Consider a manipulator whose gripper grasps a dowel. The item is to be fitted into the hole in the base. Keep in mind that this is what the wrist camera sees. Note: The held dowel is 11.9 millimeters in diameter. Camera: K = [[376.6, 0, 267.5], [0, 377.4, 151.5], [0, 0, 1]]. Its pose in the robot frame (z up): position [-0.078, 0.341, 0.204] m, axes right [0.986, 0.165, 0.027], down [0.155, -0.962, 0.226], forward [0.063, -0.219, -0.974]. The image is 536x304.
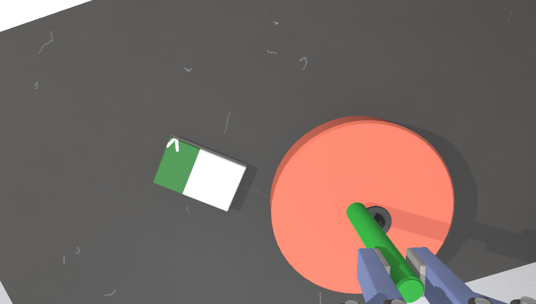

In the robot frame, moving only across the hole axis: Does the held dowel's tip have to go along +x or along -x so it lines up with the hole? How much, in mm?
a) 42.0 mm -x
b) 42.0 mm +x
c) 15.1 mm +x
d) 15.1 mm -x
c
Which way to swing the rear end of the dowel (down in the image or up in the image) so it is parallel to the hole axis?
up
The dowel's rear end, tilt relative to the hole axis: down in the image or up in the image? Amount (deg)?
down, 2 degrees
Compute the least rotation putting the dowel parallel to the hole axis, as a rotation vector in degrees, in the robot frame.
[-2, -2, 0]
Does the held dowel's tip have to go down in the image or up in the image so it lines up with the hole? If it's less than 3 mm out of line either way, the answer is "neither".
down
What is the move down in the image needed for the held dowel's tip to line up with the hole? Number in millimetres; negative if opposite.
9.9
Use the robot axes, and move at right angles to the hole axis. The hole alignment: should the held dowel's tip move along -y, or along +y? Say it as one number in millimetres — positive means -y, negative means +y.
7.5
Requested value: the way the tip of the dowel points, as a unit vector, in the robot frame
[-0.03, 0.03, -1.00]
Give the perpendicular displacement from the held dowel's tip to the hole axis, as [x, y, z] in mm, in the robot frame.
[15.1, -7.5, 0.0]
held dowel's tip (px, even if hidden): (355, 211)
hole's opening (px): (374, 222)
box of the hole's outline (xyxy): [364, 212, 385, 232]
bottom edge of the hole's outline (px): (374, 232)
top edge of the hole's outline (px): (375, 212)
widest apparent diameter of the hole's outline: 21 px
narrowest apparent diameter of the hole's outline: 19 px
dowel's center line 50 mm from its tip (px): (386, 255)
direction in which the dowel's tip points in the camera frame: [-0.05, -0.26, 0.97]
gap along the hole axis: 5.7 mm
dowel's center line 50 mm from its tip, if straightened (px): (383, 252)
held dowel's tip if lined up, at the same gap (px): (377, 226)
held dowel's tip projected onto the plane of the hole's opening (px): (353, 207)
